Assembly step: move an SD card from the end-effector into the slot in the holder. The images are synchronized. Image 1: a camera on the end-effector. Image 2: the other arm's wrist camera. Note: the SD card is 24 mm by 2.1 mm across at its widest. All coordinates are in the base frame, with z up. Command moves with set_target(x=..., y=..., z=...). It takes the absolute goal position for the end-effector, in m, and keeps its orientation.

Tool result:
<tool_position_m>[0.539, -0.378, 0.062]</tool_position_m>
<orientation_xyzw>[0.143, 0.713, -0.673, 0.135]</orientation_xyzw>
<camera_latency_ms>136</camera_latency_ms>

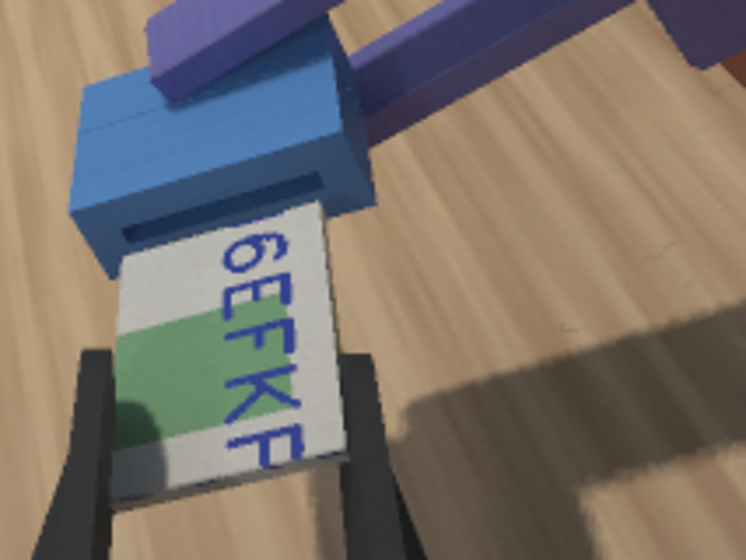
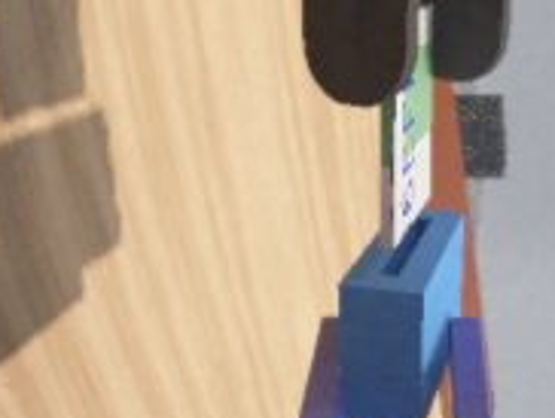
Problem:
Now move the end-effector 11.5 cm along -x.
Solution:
set_target(x=0.424, y=-0.378, z=0.062)
